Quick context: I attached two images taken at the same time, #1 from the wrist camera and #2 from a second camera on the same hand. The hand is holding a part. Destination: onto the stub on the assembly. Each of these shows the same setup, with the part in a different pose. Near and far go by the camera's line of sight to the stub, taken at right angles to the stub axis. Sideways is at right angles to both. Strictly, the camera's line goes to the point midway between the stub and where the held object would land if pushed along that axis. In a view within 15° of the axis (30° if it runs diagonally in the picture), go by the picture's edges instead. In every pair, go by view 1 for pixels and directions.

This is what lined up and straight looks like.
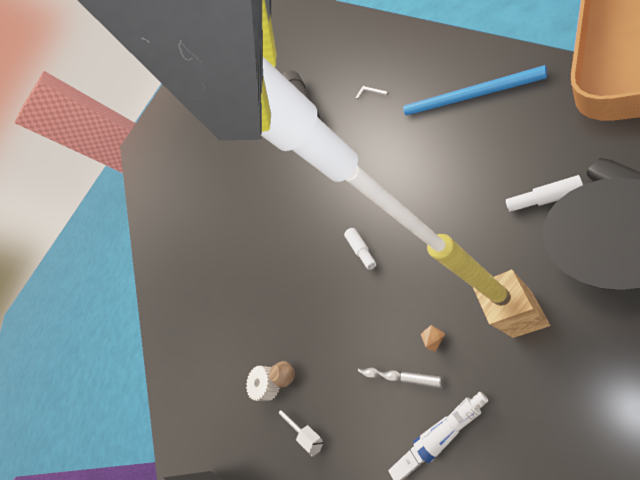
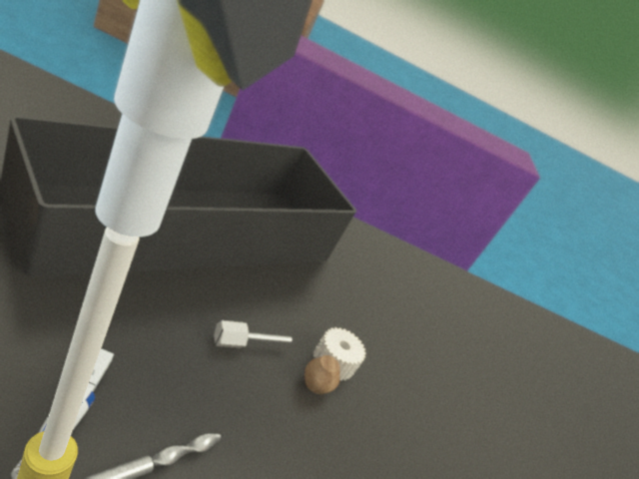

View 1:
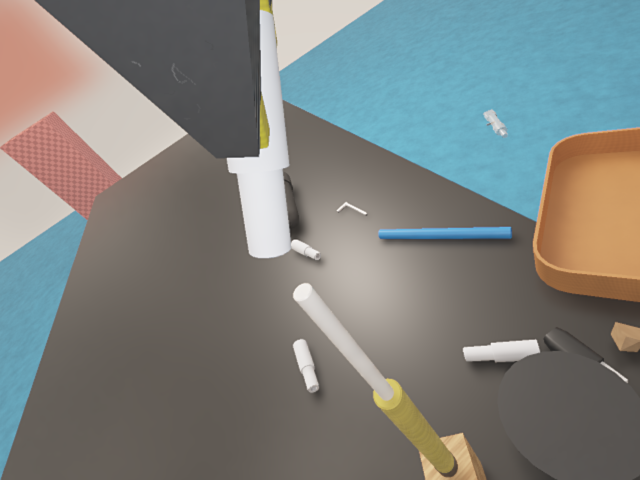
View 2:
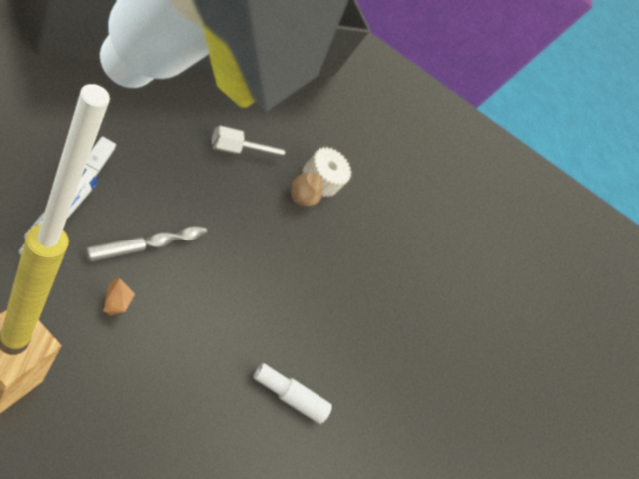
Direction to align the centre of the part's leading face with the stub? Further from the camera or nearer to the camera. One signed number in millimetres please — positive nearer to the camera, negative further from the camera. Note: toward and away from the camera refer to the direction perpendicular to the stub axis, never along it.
3.6

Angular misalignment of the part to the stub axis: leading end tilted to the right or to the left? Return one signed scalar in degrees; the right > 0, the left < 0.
-29.4

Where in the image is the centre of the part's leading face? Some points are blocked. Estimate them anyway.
(270, 250)

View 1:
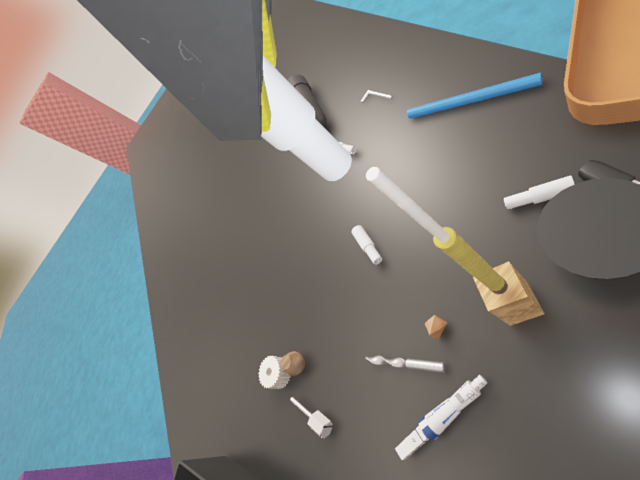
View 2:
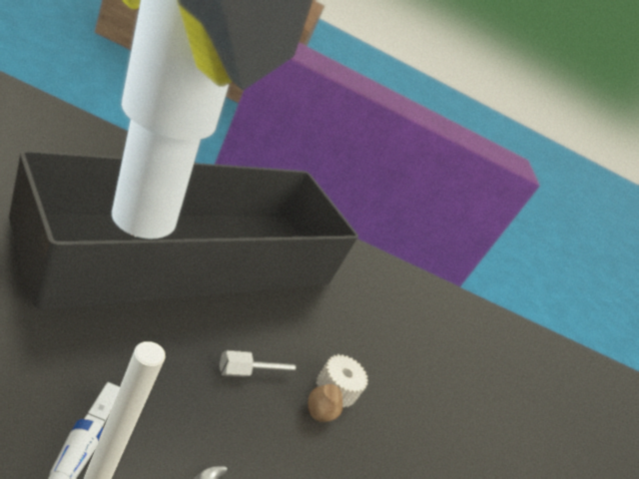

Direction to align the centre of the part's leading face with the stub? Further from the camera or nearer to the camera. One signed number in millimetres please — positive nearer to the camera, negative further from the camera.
-9.6

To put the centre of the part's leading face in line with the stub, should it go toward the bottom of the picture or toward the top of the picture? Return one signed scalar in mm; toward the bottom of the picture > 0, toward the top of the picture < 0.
-5.3

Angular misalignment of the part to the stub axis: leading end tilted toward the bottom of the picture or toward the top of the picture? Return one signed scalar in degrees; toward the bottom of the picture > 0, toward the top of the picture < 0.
2.1

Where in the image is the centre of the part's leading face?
(336, 165)

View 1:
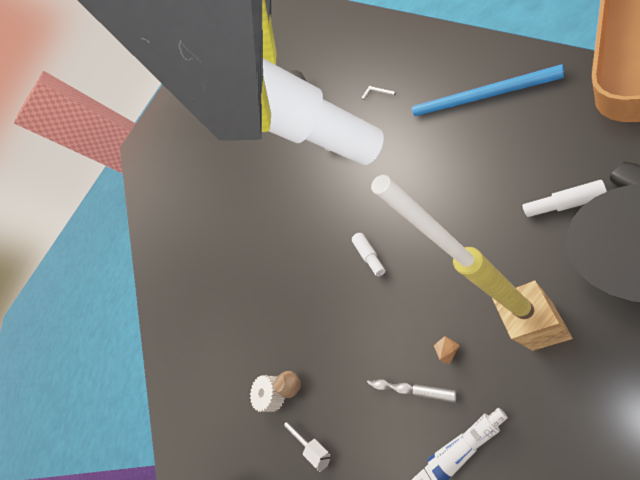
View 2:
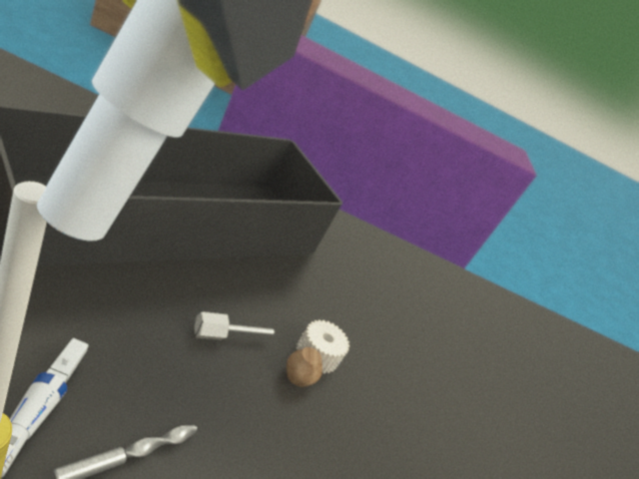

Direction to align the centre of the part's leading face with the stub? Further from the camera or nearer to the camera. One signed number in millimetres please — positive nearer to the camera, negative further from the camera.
8.7

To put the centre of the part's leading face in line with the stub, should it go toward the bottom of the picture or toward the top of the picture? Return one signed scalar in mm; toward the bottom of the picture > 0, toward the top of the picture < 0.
5.2

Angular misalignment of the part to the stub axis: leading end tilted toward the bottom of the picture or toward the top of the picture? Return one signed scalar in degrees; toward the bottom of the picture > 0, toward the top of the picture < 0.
-15.0

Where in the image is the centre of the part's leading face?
(371, 147)
